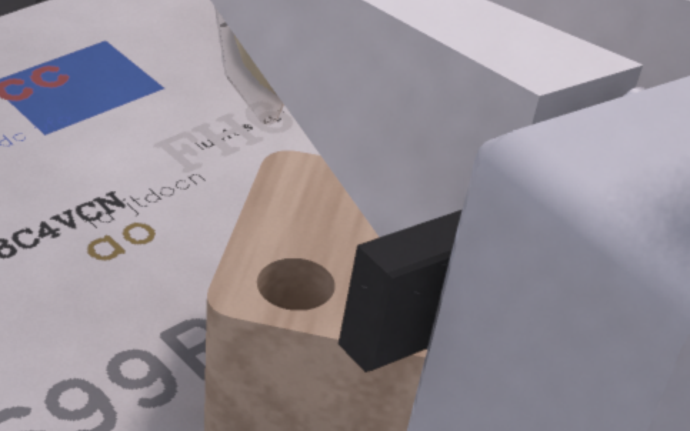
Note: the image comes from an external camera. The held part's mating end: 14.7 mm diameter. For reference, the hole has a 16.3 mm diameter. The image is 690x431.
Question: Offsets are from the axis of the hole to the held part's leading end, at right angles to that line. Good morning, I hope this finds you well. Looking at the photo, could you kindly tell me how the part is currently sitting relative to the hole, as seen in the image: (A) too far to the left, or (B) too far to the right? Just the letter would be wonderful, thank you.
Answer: A

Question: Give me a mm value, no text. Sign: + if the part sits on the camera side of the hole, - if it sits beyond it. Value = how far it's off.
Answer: -9

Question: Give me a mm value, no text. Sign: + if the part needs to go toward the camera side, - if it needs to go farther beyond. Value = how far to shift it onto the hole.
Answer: 9

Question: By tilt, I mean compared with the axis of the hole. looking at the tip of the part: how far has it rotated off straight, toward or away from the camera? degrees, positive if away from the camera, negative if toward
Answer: +6°

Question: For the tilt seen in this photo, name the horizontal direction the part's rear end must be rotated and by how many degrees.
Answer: Right, 8°
